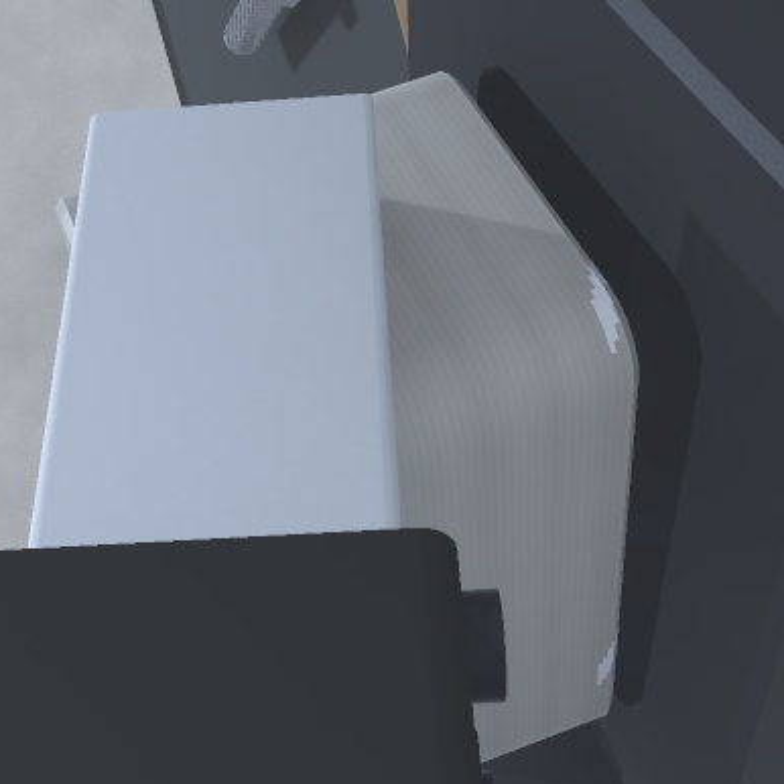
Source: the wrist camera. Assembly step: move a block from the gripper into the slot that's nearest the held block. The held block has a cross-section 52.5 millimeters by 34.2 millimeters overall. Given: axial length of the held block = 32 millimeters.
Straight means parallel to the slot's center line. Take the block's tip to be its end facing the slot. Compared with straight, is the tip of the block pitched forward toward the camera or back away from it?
The tip is pitched forward toward the camera.
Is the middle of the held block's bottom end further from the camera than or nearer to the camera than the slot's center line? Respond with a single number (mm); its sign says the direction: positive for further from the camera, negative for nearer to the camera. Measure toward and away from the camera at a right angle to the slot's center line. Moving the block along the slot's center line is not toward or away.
-1.8
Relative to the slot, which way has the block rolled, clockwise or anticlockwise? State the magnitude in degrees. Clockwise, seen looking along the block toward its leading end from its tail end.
0°
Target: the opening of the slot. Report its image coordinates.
[563, 410]
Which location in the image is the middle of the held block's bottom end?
[532, 414]
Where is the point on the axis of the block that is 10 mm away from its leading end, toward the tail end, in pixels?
[421, 454]
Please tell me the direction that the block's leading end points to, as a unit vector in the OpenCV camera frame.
[0.94, -0.33, 0.11]
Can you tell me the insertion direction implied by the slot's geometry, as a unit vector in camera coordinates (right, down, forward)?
[0.93, -0.33, 0.16]
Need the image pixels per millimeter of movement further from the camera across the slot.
4.1
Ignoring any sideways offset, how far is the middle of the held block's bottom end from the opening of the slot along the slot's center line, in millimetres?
3.4 mm
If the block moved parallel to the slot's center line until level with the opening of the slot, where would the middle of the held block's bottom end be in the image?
[568, 402]
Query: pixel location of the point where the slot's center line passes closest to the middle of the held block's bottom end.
[527, 422]
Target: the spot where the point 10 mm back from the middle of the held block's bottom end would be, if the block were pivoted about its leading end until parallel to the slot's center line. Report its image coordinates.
[422, 453]
